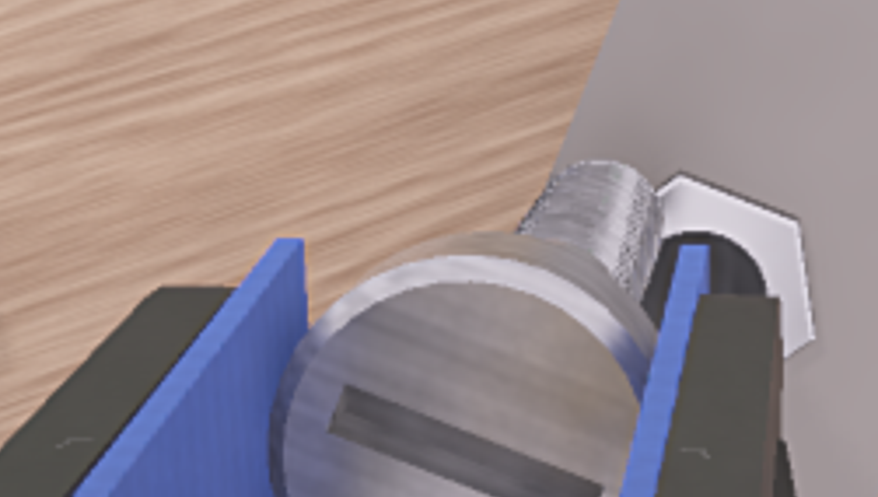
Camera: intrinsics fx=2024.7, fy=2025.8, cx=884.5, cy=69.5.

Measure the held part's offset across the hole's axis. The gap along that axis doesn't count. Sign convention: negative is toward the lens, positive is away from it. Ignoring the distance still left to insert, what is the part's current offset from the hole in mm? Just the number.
-5

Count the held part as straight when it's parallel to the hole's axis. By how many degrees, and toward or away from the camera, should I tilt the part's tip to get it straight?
10 degrees, toward the camera.

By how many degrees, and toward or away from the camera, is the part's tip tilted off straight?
10 degrees, away from the camera.

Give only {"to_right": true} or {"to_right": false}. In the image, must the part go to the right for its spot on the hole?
{"to_right": true}

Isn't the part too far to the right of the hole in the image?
No

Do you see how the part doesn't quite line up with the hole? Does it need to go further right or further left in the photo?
It needs to go further right.
